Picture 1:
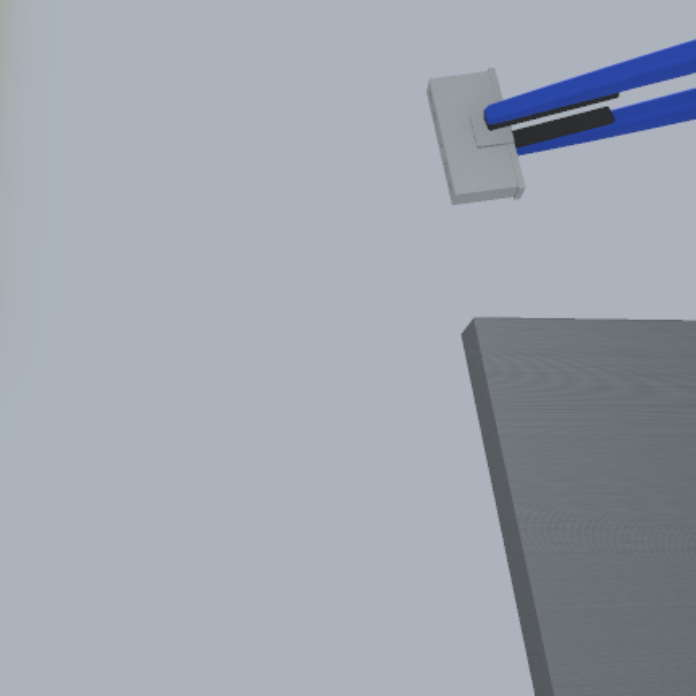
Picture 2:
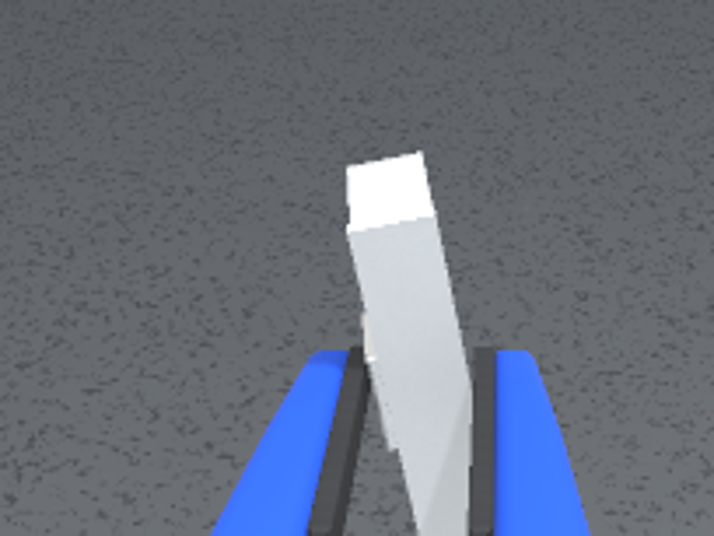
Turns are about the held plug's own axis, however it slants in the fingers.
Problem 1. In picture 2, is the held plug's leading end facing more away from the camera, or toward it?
away

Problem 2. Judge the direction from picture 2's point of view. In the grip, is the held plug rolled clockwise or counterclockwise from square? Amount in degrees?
counterclockwise, 10°

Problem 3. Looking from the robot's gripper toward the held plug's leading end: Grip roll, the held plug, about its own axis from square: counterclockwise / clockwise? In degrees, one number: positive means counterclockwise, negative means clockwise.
+10
